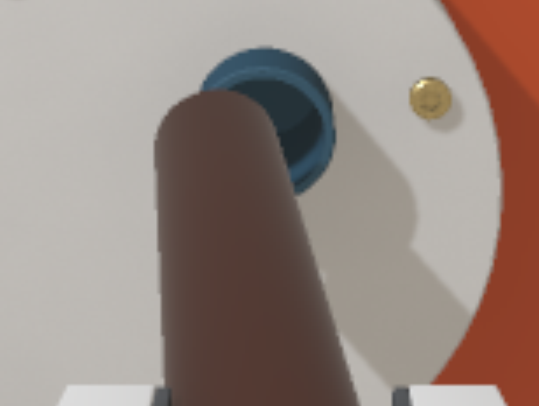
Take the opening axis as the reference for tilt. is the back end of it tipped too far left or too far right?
right

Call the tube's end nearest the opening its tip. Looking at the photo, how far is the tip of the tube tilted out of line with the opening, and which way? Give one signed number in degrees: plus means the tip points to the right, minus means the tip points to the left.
-6°

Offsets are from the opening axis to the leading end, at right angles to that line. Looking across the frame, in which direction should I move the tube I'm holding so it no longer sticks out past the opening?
To the right.

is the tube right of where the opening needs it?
no

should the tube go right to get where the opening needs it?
yes
